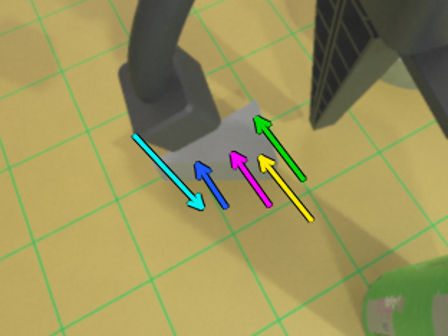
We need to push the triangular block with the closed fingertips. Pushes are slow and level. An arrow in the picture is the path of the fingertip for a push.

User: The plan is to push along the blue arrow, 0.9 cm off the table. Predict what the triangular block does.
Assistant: It slides, and turns clockwise by about 35° (seen from above).
